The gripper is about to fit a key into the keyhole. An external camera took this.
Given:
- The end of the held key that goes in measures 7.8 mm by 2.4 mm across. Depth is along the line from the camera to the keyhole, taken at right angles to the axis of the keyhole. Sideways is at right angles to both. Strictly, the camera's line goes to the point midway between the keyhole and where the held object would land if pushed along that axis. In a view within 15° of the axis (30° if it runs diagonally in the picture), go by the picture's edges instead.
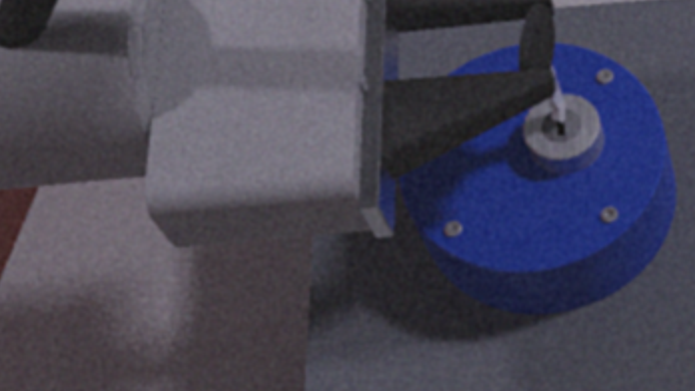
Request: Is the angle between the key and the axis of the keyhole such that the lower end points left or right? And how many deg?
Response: 0°

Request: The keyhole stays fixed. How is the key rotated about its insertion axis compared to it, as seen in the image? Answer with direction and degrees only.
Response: clockwise 15 degrees

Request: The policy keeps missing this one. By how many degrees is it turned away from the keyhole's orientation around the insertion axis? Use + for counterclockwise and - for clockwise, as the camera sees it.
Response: -15°

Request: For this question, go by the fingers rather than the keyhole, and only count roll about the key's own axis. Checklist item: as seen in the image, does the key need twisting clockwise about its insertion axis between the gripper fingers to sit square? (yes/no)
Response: No

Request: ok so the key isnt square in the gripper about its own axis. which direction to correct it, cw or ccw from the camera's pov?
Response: ccw

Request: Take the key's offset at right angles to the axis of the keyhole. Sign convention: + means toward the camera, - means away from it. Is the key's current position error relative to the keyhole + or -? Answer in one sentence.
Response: The error is -.

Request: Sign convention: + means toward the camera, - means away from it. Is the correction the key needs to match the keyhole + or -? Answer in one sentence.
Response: The correction is +.
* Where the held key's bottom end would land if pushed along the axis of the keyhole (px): (561, 119)
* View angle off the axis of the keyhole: 34°
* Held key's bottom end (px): (561, 119)
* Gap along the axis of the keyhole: 0.1 mm
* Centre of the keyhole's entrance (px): (561, 125)
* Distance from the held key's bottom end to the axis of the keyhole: 2.4 mm
